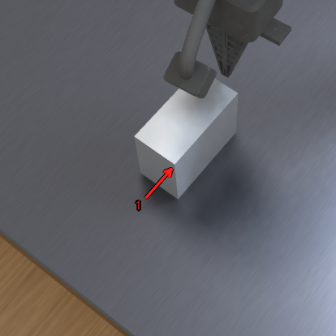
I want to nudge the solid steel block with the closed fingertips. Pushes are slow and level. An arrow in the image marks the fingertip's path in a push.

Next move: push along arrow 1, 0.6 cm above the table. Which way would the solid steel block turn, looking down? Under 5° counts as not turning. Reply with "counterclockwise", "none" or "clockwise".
none
